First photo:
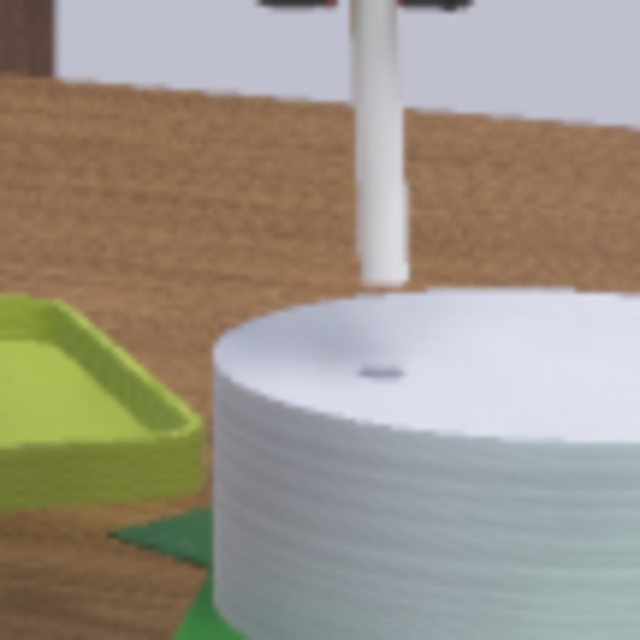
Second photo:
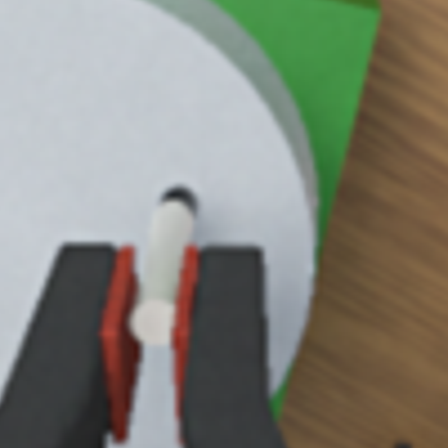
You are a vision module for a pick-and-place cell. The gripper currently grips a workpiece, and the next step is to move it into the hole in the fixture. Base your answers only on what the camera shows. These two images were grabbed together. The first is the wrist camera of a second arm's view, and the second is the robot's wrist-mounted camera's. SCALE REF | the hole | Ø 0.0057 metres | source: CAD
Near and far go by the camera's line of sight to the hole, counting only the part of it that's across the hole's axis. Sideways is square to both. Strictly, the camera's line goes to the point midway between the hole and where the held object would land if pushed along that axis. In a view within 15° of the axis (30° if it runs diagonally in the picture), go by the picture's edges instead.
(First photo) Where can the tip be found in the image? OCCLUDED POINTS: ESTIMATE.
[384, 280]

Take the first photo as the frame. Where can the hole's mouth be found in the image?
[383, 373]

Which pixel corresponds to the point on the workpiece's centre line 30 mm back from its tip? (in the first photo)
[374, 16]

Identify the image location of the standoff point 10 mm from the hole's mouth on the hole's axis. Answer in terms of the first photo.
[385, 288]

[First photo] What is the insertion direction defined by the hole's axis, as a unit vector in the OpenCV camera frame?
[-0.04, 0.96, 0.27]

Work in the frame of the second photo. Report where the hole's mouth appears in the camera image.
[179, 205]

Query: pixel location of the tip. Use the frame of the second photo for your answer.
[173, 220]

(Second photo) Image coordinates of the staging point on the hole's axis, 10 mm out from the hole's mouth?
[172, 224]

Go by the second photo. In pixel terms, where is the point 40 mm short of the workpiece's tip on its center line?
[157, 315]

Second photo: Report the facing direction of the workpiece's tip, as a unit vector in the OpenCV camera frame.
[-0.04, -0.29, 0.96]

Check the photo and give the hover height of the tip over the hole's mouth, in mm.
11 mm

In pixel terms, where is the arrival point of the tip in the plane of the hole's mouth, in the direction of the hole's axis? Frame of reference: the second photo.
[180, 200]

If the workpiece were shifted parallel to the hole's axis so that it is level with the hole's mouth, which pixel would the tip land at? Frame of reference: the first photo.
[382, 374]

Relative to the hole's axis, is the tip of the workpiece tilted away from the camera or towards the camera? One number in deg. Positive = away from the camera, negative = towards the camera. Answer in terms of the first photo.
0

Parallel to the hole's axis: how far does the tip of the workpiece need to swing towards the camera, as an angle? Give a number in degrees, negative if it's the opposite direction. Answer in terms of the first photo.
0

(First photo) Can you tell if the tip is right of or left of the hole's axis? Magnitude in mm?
0 mm

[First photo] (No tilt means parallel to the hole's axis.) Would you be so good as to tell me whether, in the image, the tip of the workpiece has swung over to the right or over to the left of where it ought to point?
It has swung 3° over to the right.

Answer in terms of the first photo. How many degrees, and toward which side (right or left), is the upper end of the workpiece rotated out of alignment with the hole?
3° to the left

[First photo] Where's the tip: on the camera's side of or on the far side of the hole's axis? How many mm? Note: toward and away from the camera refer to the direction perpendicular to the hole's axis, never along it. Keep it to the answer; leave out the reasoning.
Camera's side, 1 mm

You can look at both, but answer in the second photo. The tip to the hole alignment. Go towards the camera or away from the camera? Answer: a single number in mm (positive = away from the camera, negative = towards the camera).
1

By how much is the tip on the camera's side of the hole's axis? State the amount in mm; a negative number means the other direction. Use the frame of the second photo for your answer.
1
